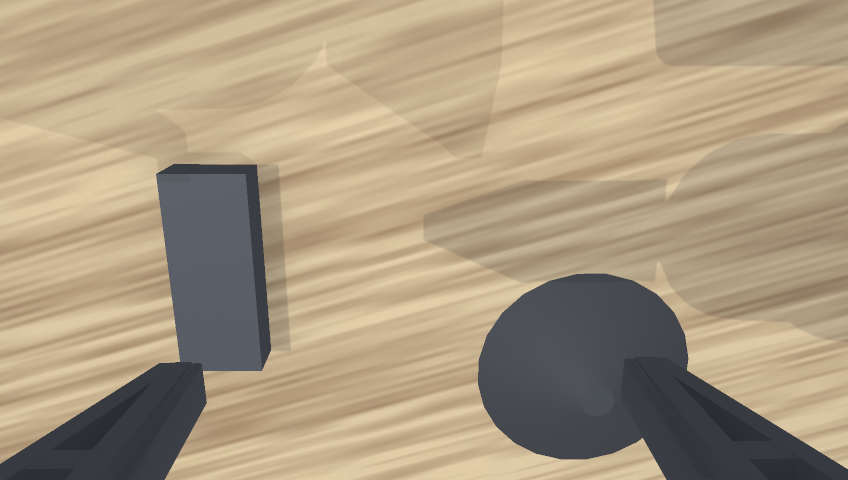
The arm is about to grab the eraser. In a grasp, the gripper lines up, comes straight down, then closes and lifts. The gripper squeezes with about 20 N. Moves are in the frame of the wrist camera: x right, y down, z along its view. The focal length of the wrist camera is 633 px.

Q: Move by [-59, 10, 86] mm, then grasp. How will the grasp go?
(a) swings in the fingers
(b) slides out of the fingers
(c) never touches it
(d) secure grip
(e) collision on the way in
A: d

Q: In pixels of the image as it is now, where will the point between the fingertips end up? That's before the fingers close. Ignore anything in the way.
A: [220, 350]
